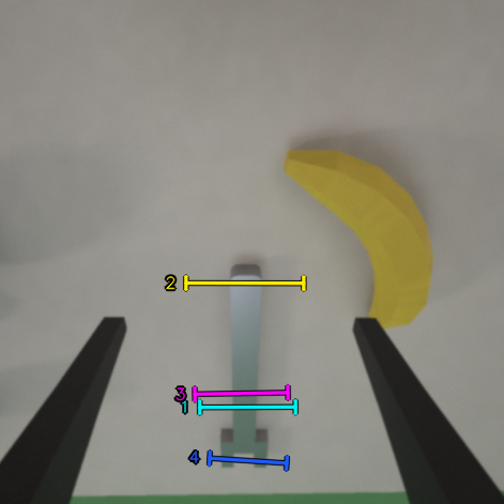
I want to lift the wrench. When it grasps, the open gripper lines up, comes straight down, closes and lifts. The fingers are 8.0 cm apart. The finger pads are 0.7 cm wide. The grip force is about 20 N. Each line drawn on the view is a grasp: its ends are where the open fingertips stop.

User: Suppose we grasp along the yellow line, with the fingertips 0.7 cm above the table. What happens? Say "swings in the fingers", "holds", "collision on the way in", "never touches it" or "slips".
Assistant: swings in the fingers
